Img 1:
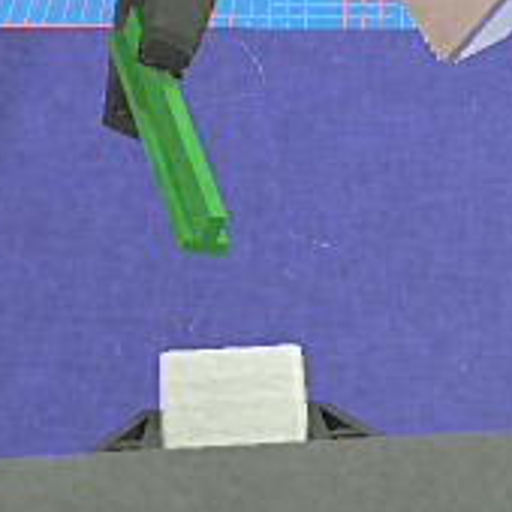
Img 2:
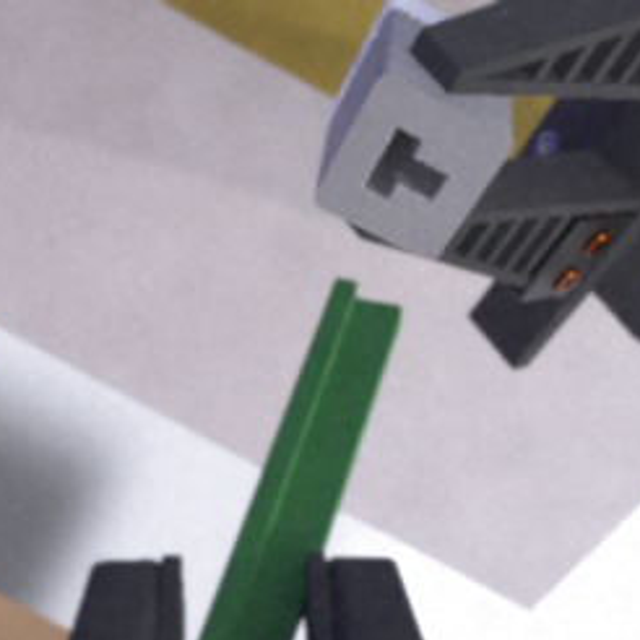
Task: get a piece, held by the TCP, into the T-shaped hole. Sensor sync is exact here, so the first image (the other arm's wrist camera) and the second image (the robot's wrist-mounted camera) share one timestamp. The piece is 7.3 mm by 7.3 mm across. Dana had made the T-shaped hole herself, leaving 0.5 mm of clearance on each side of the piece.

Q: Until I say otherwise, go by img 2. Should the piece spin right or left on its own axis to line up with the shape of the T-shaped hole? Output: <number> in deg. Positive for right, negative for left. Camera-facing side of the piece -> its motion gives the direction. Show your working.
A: Across its tip, its midline runs from [335, 303] to [401, 315]
Matched to the T-shaped hole, that would run from [338, 293] to [397, 325]
So it's rolled about 25° left
So: 25

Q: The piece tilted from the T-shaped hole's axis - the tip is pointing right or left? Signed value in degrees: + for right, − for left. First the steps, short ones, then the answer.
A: Tip at [368, 309]
30 mm back along its center line: [287, 536]
If it were straight, that would be at [343, 508]
The difference has a component of 55.4 px left
At about 10.97 px/mm, that's 55.4 / 10.97 = 5.1 mm
Its rear end leans asin(5.1 / 30) = 10° that way, so its tip points right
So: 10

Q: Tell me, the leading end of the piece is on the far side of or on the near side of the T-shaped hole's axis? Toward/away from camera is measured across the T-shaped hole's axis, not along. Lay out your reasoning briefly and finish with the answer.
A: Img 2: tip at [368, 309], T-shaped hole at [409, 173]
Img 1: tip at [210, 235], T-shaped hole at [232, 385]
Let g be the gap along the axis, d the offset away from img 2's camera, and s the offset to the right in img 2
s ≈ -3.0 mm
In img 2 it looks 13.3 mm out along the axis: 0.47 g + 0.88 d + 0.02 s = 13.3
In img 1 it looks 22.0 mm out along the axis: 0.86 g + 0.21 d + 0.47 s = 22.0
Solving: g = 27.0 mm, d = 0.7 mm
So: Far side

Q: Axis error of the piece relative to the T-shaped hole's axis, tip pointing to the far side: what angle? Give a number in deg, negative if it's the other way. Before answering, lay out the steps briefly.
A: If it were straight, the piece would be seen about 35° from end-on
It's seen about 46° from end-on
Its rear end leans 46 - 35 = 11° to the far side, so its tip points to the near side
So: -11
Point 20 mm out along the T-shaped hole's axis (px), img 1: [225, 263]
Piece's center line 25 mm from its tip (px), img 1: [169, 124]
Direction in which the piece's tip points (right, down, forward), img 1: [0.28, 0.81, -0.52]
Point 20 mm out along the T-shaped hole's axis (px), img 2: [400, 267]
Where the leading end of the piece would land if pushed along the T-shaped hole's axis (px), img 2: [384, 178]
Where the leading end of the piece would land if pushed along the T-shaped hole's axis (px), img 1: [218, 395]
